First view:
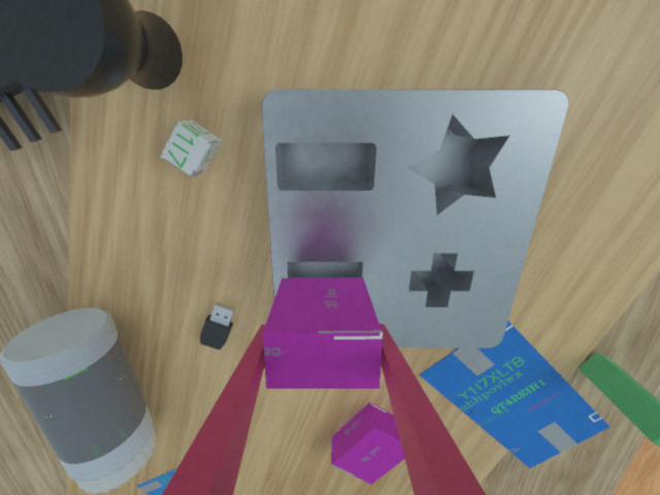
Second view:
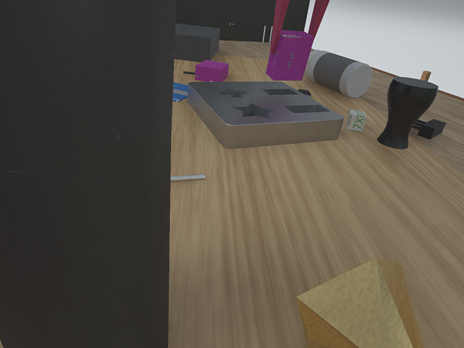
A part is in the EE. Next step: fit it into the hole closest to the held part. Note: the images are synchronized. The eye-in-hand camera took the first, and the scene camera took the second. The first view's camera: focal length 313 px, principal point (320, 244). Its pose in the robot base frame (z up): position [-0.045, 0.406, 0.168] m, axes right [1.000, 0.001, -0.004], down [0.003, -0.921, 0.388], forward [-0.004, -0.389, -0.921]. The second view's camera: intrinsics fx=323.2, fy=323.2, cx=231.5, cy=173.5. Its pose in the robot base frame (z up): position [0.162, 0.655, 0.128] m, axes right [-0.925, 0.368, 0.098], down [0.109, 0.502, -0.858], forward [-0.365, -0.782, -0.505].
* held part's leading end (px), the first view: (322, 298)
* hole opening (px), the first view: (324, 280)
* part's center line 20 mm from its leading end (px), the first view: (322, 318)
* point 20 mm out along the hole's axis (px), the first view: (325, 302)
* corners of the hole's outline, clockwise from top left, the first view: (286, 261), (363, 262), (361, 298), (288, 298)
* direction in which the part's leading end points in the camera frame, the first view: [0.01, -0.26, 0.97]
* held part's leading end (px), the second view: (283, 76)
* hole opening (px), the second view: (279, 91)
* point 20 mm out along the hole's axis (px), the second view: (282, 74)
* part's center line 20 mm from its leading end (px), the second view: (288, 59)
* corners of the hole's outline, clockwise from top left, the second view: (261, 89), (289, 88), (298, 94), (269, 95)
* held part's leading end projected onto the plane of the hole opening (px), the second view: (281, 91)
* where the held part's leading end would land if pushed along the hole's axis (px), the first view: (322, 279)

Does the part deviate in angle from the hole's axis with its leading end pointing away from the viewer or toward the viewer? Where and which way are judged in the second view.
away

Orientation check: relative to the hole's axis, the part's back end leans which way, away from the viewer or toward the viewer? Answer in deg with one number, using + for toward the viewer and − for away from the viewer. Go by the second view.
+7

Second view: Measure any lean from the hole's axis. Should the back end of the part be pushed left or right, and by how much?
Left, 4°

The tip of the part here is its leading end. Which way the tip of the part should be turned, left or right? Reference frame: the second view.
It should be turned to the right.

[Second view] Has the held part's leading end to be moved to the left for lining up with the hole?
yes

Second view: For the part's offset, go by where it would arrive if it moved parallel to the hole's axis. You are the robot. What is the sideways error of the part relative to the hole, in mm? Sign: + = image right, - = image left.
+1.4 mm

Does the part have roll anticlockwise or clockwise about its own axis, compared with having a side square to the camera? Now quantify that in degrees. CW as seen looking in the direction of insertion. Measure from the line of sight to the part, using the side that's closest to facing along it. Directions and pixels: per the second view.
34° anticlockwise

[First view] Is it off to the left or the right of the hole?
left
